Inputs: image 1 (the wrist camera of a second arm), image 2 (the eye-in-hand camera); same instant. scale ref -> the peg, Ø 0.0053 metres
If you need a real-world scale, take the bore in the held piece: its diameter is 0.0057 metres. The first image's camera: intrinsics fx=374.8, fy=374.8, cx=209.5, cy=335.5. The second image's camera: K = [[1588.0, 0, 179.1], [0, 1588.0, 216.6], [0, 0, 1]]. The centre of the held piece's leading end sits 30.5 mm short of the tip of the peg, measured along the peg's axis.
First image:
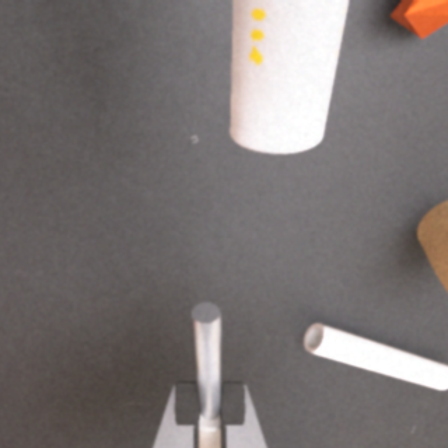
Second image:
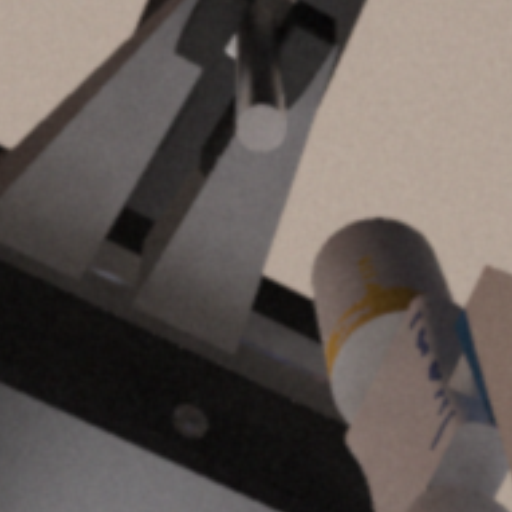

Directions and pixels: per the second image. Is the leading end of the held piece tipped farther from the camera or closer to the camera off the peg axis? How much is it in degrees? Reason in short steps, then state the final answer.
Leading end at (375, 276)
30 mm back along its center line: (423, 439)
If it were straight, that would be at (410, 456)
The difference has a component of 14.7 px closer to the camera
At about 11.93 px/mm, that's 14.7 / 11.93 = 1.2 mm
Its rear end leans asin(1.2 / 30) = 2° that way, so its leading end points farther from the camera
Answer: 2° farther
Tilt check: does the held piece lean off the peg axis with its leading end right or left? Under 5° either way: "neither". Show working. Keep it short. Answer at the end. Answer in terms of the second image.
Leading end at (375, 276)
30 mm back along its center line: (423, 439)
If it were straight, that would be at (410, 456)
The difference has a component of 14.6 px right
At about 14.03 px/mm, that's 14.6 / 14.03 = 1.0 mm
Its rear end leans asin(1.0 / 30) = 2° that way, so its leading end points left
Answer: neither
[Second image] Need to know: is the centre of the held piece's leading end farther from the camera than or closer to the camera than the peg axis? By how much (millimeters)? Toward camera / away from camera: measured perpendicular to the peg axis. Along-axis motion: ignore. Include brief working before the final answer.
The second image: leading end at (375, 276), peg at (261, 128)
The first image: leading end at (275, 135), peg at (205, 312)
Let g be the gap along the axis, d the offset away from the second image's camera, and s the offset to the right in the second image
s ≈ 9.1 mm
In the second image it looks 13.7 mm out along the axis: 0.35 g + 0.93 d - 0.07 s = 13.7
In the first image it looks 22.0 mm out along the axis: 0.68 g - 0.6 d + 0.42 s = 22.0
Solving: g = 30.3 mm, d = 4.0 mm
Answer: 4.0 mm farther
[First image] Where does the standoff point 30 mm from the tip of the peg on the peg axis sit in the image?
(198, 149)
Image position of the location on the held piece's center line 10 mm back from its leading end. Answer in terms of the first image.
(286, 35)
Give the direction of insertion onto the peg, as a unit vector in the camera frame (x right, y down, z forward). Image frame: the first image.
[0.02, 0.63, 0.78]
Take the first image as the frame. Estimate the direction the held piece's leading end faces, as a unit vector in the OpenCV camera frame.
[0.02, 0.67, 0.74]
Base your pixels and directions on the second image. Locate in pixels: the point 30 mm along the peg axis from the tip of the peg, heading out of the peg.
(268, 245)
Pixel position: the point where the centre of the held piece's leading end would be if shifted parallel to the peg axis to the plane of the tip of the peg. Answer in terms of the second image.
(350, 152)
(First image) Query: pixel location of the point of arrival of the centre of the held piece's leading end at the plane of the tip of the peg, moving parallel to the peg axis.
(257, 303)
